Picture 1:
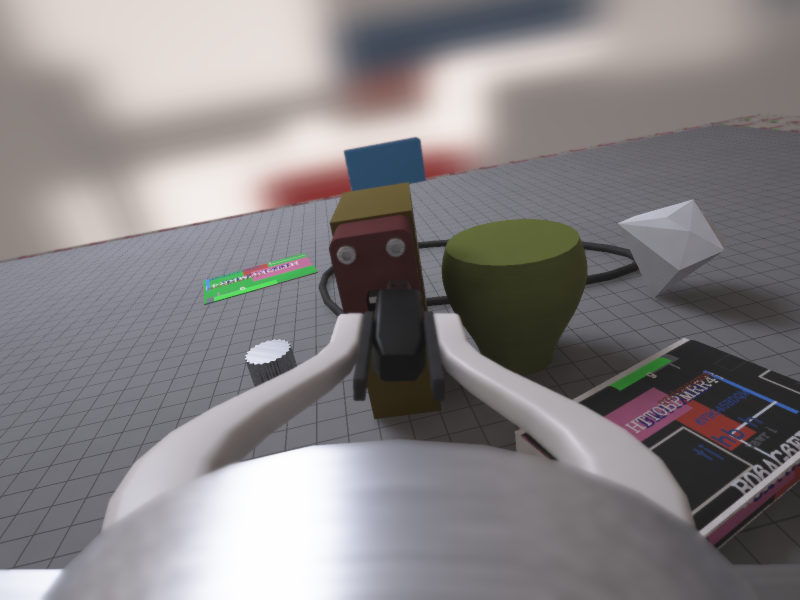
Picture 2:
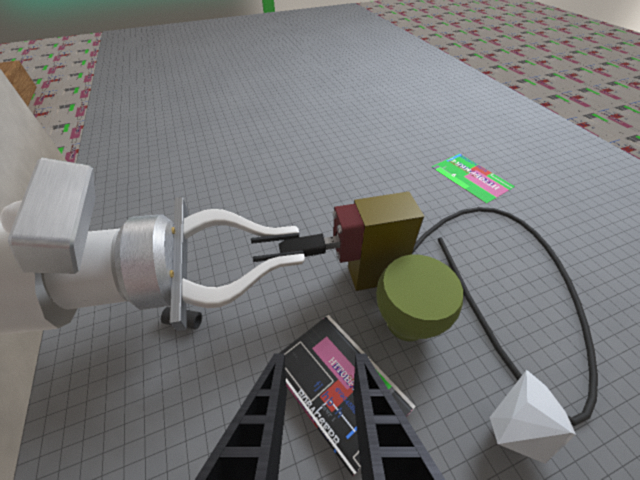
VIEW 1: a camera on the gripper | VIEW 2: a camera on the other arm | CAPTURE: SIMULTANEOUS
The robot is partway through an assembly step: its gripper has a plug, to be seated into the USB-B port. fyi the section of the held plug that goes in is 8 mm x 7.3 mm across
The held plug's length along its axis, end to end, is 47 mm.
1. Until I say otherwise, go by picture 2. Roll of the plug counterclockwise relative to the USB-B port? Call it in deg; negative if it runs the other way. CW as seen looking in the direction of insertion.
-9
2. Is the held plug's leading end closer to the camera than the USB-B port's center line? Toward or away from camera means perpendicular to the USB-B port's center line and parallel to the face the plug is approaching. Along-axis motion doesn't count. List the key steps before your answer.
Picture 2: tip at [339, 240], USB-B port at [337, 236]
Picture 1: tip at [398, 288], USB-B port at [378, 300]
Let g be the gap along the axis, d the offset away from picture 2's camera, and s the offset downward in picture 2
s ≈ 3.5 mm
In picture 2 it looks -1.2 mm out along the axis: 0.98 g + 0.19 d = -1.2
In picture 1 it looks -4.4 mm out along the axis: 0.44 g + 0.81 d + 0.39 s = -4.4
Solving: g = 0.2 mm, d = -7.2 mm
Final answer: yes
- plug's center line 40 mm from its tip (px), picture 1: [398, 353]
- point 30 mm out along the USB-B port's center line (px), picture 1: [374, 347]
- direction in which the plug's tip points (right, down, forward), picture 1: [-0.01, -0.43, 0.90]
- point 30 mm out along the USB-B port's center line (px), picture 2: [299, 242]
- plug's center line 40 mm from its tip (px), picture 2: [288, 249]
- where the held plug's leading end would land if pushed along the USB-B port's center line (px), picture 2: [339, 240]
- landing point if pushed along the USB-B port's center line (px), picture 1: [398, 288]
